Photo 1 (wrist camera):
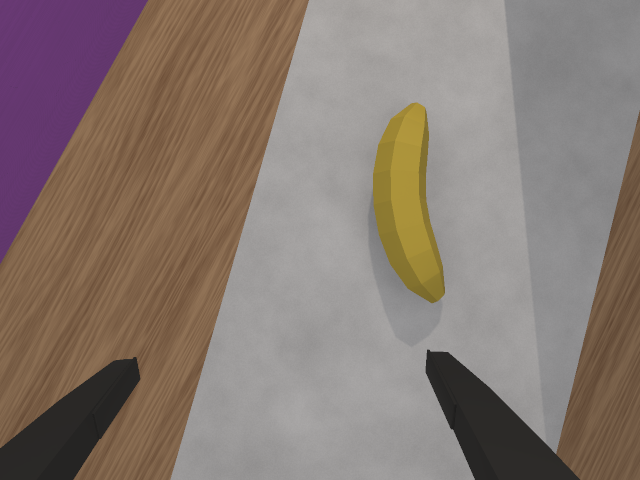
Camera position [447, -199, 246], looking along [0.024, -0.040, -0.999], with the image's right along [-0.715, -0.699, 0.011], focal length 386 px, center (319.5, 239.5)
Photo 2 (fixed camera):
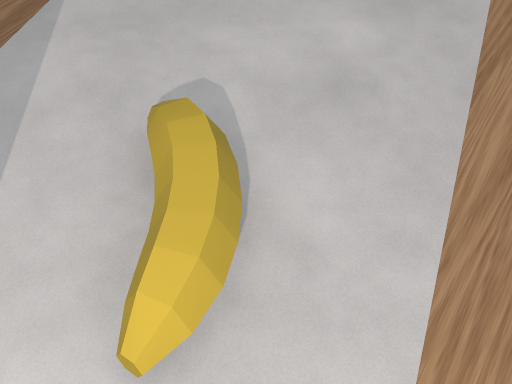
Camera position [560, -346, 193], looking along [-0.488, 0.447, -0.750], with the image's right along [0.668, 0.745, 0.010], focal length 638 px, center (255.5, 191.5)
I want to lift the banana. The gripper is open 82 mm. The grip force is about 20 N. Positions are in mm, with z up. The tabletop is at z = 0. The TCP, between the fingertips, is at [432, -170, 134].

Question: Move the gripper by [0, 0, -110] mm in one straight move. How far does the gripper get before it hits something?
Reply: All the way
